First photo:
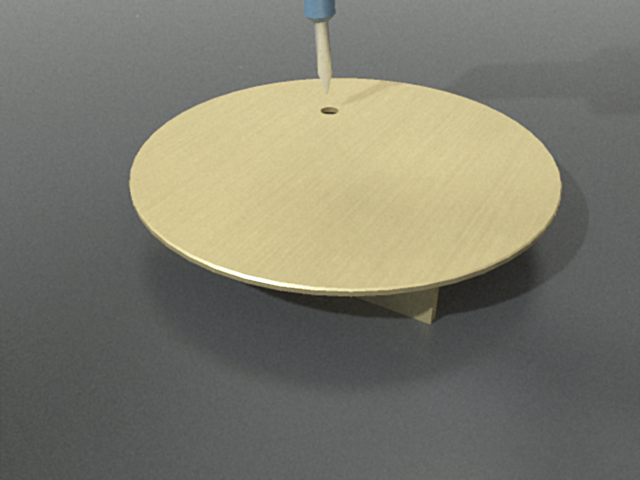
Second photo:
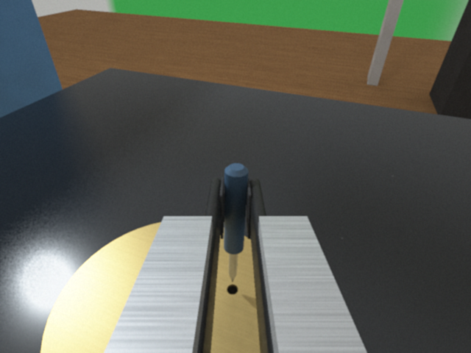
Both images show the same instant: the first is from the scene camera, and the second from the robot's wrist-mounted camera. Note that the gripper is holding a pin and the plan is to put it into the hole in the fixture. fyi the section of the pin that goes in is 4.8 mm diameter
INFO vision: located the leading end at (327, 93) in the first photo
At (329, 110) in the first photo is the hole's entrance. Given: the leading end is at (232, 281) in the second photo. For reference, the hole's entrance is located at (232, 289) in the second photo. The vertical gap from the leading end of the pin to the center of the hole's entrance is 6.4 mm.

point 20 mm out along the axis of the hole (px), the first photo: (330, 55)
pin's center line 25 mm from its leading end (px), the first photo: (320, 20)
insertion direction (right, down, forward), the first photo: [0.00, 0.82, 0.58]
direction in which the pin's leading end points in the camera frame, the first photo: [0.09, 0.83, 0.55]
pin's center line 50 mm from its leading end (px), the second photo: (235, 212)
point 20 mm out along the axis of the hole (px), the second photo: (232, 268)
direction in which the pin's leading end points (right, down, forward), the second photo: [-0.03, 0.85, 0.53]
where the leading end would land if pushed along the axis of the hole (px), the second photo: (232, 287)
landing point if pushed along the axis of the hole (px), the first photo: (326, 110)

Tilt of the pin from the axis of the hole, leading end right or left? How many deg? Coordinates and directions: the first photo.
right, 4.9°

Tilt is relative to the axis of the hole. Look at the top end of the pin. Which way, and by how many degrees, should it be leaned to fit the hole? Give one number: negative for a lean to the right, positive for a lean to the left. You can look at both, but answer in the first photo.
-4.9°

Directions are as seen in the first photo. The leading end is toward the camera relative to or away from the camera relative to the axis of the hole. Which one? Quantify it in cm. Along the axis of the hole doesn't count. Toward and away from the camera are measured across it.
0.0 cm
